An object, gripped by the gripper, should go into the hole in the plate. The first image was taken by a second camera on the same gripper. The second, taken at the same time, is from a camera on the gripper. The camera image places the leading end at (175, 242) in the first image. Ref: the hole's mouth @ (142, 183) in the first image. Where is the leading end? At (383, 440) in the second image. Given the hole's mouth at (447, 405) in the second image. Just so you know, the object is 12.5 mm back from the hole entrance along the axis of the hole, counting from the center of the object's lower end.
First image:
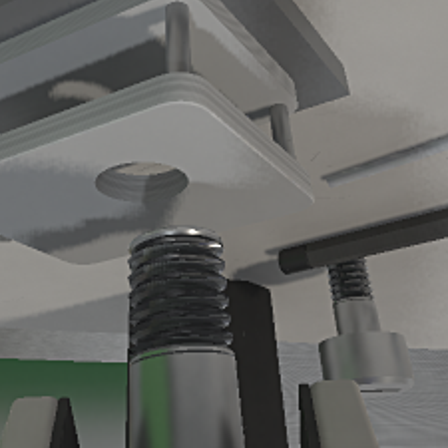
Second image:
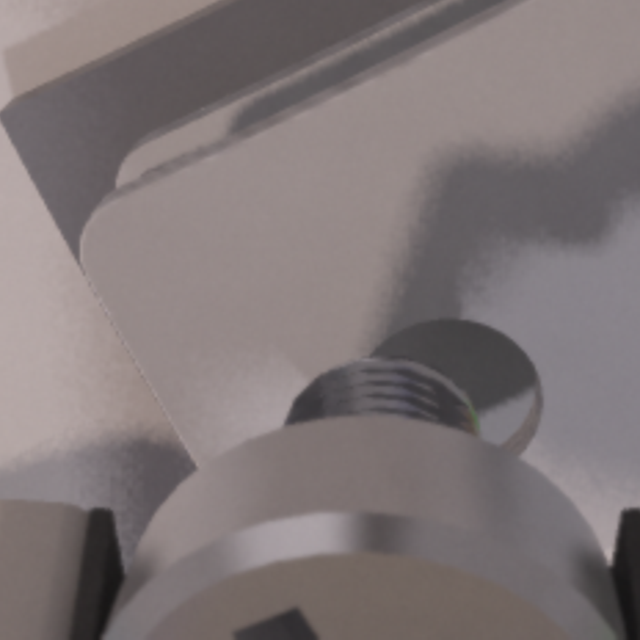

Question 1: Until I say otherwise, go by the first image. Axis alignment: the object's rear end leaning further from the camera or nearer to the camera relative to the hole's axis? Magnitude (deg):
0°
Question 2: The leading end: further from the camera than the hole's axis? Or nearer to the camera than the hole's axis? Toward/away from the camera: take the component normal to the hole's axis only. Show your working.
The first image: leading end at (175, 242), hole at (142, 183)
The second image: leading end at (383, 440), hole at (447, 405)
Let g be the gap along the axis, d the offset away from the first image's camera, and s the offset to the right in the first image
s ≈ 7.0 mm
In the first image it looks 11.7 mm out along the axis: 0.92 g + 0.4 d - 0.01 s = 11.7
In the second image it looks 2.8 mm out along the axis: 0.4 g - 0.89 d - 0.21 s = 2.8
Solving: g = 12.4 mm, d = 0.8 mm
=> Further
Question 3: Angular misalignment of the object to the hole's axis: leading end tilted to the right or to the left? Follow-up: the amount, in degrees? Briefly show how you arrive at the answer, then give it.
Leading end at (175, 242)
30 mm back along its center line: (185, 419)
If it were straight, that would be at (179, 419)
The difference has a component of 6.2 px to the right
At about 5.75 px/mm, that's 6.2 / 5.75 = 1.1 mm
Its rear end leans asin(1.1 / 30) = 2° that way, so its leading end points to the left
=> Left, 2°
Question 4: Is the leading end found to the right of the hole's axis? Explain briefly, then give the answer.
Leading end at (175, 242), hole at (142, 183)
Gap along the axis ≈ 12.5 mm
Pushed straight in, it lands at (174, 184)
Its miss has a component of 32.2 px to the right
Scale that way ≈ 4.59 px/mm
Offset = 32.2 / 4.59 = 7.0 mm
=> Yes
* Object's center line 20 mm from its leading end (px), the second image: (376, 531)
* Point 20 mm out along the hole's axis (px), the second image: (457, 485)
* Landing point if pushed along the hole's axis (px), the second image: (382, 392)
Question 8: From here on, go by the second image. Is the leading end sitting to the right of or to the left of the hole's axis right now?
Left
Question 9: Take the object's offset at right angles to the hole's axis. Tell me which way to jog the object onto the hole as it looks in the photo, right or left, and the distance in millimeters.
Right, 6.7 millimeters
